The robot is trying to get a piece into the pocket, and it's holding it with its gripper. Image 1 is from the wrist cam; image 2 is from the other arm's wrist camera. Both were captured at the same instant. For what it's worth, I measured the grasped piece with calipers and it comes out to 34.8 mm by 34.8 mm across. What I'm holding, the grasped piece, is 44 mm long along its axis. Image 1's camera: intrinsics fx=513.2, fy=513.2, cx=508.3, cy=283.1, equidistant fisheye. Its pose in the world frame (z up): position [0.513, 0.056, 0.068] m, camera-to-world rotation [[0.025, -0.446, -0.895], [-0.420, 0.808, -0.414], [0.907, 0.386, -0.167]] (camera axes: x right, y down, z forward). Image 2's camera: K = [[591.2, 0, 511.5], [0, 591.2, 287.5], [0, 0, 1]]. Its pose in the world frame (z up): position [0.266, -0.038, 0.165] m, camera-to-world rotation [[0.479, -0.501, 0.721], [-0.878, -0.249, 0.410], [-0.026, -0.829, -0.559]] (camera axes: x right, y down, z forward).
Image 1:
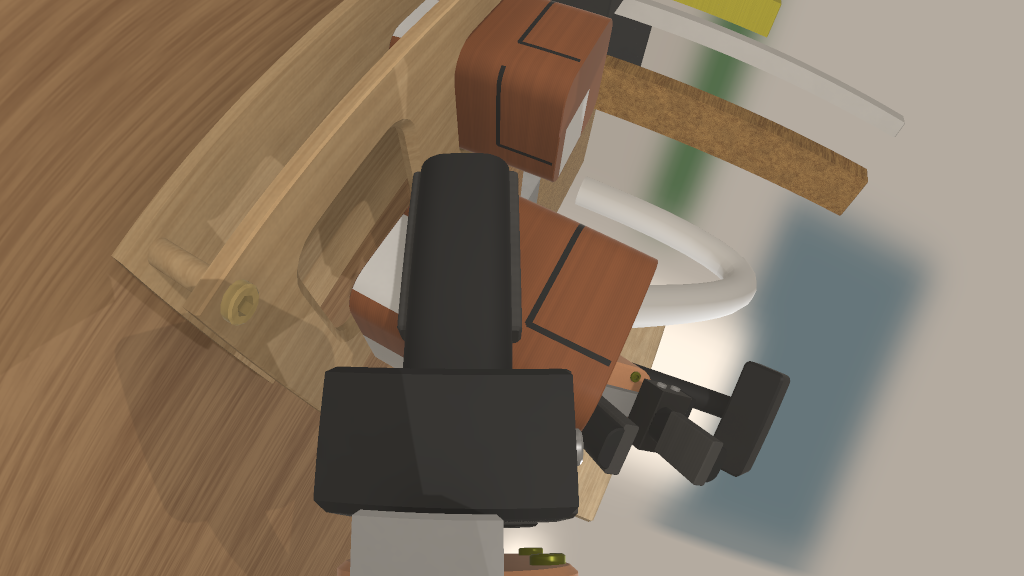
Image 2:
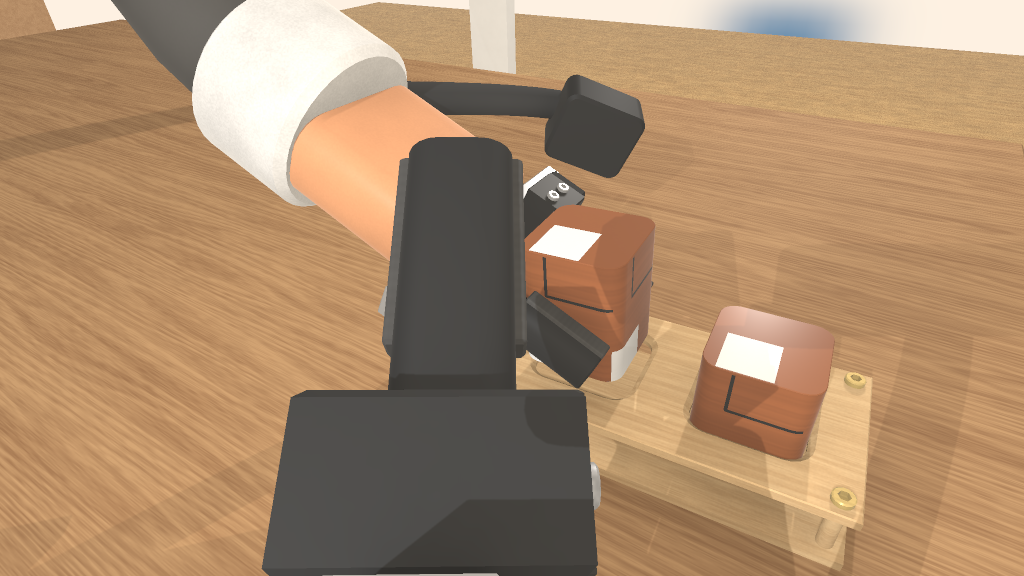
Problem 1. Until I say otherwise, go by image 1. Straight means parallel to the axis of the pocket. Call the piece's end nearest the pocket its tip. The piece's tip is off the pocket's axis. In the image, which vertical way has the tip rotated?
Up

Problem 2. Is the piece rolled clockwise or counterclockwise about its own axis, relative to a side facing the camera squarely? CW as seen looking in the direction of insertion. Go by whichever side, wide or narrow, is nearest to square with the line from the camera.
clockwise

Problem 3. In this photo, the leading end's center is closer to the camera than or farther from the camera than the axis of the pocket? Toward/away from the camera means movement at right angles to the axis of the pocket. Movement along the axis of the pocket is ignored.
farther

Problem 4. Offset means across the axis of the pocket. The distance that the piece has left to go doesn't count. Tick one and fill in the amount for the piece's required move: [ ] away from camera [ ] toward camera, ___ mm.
Toward camera, 3.5 mm

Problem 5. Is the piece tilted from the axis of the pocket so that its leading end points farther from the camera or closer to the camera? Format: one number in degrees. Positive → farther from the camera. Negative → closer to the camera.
0

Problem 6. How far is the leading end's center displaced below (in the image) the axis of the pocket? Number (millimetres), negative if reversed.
+2.6

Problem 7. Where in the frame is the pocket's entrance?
(374, 236)

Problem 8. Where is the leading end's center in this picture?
(410, 266)

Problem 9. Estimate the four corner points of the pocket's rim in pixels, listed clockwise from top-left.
(407, 115), (426, 218), (350, 342), (295, 265)

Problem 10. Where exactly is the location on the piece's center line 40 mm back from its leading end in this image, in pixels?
(589, 355)

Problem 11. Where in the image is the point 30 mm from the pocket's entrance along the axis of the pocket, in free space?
(508, 295)

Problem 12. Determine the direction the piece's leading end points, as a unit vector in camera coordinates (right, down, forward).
[-0.89, -0.43, 0.17]

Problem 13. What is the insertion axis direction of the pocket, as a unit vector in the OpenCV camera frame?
[-0.91, -0.39, 0.17]

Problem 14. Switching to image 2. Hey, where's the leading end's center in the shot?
(589, 341)

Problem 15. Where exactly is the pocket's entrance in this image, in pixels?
(594, 353)

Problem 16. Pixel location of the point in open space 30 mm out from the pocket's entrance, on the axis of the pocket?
(599, 286)

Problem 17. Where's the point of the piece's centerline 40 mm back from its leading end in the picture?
(589, 243)

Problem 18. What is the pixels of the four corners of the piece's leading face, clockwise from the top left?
(566, 304), (652, 326), (616, 386), (522, 356)

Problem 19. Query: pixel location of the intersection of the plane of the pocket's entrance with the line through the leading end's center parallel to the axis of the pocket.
(587, 359)

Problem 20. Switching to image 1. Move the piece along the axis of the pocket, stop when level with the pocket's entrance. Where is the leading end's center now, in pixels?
(375, 251)
